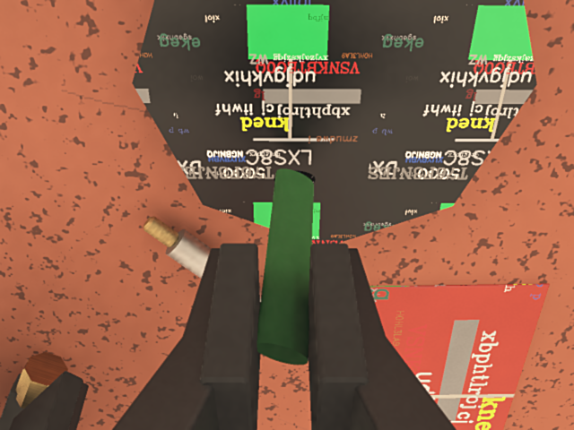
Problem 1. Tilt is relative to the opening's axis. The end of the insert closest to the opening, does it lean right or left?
It leans right.
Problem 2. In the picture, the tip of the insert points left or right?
right
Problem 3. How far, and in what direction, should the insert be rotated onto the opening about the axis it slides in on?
27 degrees counterclockwise
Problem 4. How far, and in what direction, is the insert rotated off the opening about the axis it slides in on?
27 degrees clockwise
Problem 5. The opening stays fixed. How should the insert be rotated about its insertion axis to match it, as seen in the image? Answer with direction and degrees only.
counterclockwise 27 degrees
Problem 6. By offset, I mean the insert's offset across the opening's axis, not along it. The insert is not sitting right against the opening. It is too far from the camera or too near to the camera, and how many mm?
Too near to the camera, by 5.6 mm.
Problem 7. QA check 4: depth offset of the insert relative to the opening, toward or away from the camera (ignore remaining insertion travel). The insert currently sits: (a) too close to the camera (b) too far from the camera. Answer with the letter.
a
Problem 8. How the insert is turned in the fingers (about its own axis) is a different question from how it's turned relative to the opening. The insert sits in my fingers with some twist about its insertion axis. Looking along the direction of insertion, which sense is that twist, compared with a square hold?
Clockwise
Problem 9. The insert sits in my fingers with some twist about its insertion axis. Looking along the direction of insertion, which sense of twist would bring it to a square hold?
Counterclockwise
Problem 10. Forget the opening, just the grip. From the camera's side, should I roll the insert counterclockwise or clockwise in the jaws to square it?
counterclockwise
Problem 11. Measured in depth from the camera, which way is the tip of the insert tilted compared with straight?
Toward the camera
